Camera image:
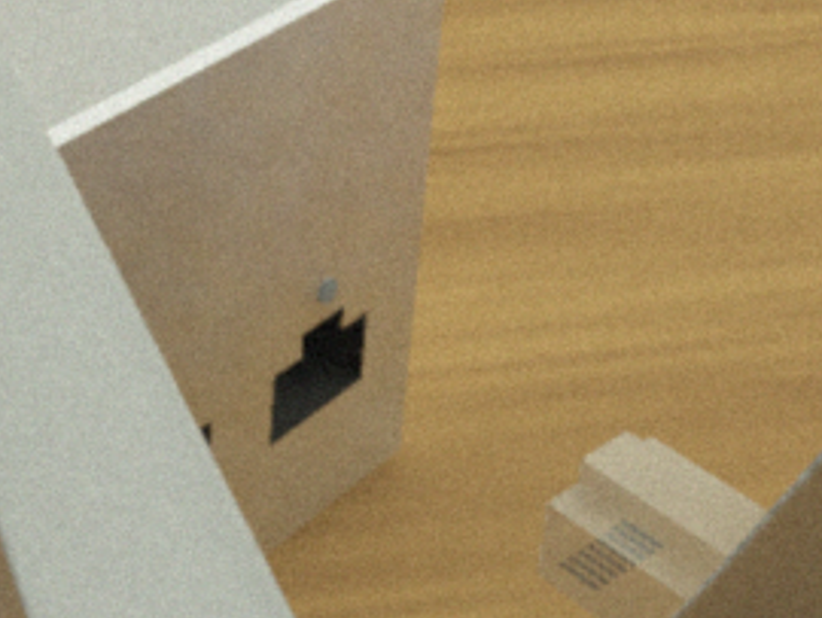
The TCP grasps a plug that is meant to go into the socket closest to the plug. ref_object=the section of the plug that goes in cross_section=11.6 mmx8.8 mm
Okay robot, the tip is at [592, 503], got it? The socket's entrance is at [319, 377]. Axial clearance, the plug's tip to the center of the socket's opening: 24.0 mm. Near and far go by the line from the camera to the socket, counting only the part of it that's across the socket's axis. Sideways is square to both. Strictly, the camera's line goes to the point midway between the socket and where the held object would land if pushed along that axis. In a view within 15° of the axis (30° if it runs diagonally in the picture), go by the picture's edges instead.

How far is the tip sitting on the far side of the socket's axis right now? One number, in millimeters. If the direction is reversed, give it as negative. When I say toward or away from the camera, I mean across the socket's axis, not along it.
+1
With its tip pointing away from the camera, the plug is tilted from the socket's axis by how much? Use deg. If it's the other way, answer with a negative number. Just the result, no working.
+5
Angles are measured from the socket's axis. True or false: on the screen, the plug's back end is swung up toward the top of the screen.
False
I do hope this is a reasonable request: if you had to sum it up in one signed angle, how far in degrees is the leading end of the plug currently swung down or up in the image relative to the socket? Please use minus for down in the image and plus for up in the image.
+5°
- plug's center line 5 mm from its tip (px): [647, 540]
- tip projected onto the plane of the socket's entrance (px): [332, 361]
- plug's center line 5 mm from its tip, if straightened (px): [653, 536]
